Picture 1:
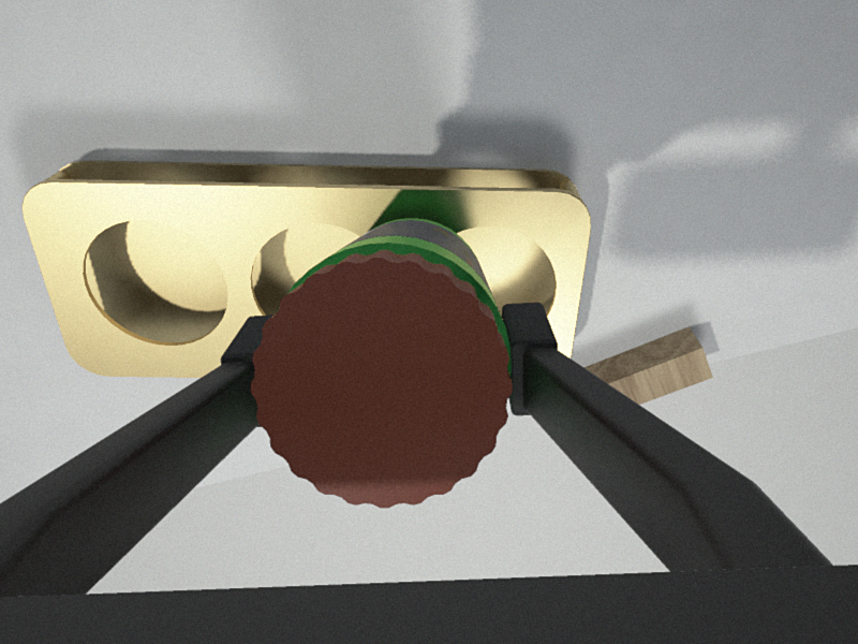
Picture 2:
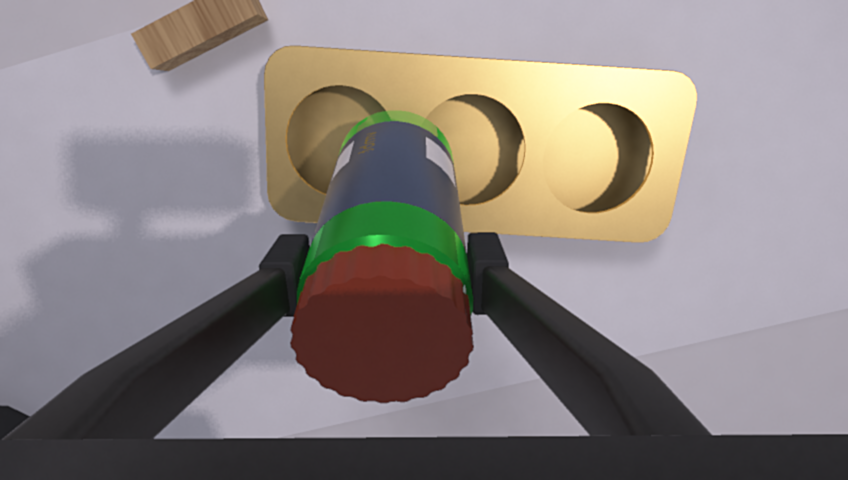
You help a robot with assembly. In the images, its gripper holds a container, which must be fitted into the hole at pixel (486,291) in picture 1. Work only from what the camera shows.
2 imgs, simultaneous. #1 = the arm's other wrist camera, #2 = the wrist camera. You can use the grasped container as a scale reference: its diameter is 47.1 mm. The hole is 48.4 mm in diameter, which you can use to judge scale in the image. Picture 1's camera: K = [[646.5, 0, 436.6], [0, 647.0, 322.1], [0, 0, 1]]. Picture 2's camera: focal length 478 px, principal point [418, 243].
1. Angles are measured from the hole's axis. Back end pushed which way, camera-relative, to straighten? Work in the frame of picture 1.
Away from the camera.
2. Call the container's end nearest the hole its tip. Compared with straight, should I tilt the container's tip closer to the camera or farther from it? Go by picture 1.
Closer to the camera.
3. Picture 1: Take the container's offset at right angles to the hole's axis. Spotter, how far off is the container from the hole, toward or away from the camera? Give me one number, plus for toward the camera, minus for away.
+7.6 mm
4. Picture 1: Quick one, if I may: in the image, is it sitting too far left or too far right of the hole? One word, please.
left
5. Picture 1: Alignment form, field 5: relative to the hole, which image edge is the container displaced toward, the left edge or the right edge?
Left edge
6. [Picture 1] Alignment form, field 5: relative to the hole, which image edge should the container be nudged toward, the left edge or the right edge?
Right edge
